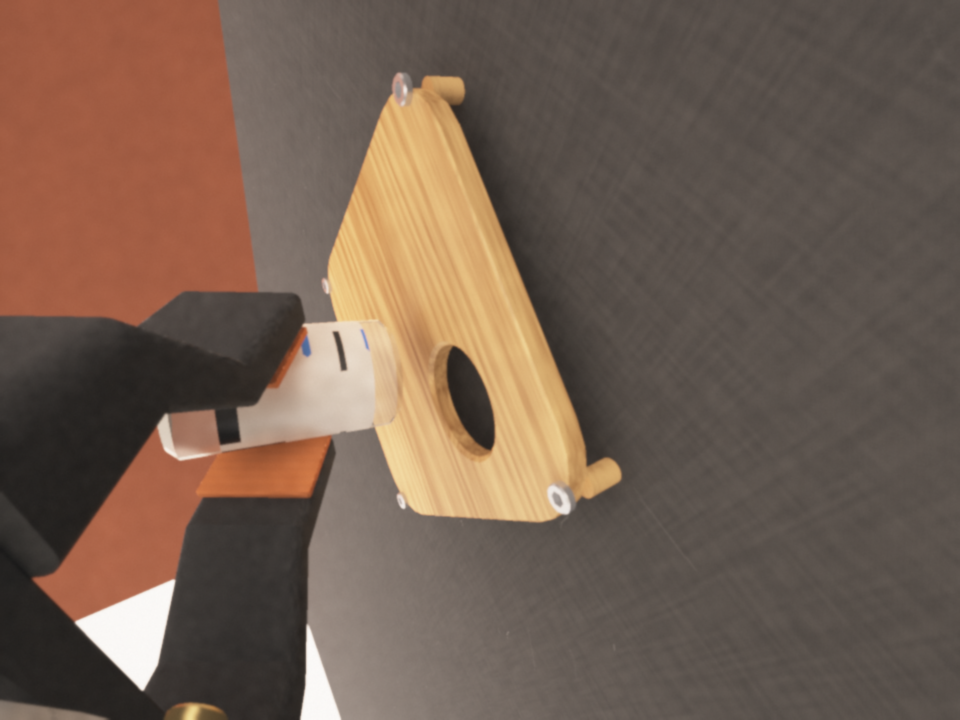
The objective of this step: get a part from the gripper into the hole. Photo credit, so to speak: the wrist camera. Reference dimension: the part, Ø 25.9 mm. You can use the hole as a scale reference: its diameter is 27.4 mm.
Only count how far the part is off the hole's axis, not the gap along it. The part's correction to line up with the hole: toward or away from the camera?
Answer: Toward
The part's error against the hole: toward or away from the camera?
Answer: Away
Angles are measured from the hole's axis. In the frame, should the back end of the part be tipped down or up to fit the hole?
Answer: down
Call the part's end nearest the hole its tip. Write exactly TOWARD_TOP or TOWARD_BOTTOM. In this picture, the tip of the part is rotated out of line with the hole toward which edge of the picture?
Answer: TOWARD_BOTTOM
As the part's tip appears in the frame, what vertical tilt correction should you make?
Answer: Tip tilted up
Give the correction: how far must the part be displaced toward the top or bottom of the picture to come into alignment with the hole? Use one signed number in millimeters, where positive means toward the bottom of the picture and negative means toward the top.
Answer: +12.3 mm
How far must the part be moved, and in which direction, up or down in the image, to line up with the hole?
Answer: 12.3 mm down
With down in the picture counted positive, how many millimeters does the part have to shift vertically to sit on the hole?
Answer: 12.3 mm
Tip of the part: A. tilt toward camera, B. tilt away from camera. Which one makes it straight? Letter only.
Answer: B
